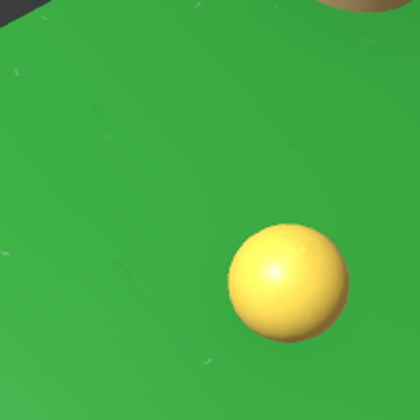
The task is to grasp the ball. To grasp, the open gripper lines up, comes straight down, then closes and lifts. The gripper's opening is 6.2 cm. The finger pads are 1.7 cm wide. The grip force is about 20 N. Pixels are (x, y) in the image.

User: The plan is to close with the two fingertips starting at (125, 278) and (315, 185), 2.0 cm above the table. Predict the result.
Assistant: A finger catches its edge, and pushes it aside.
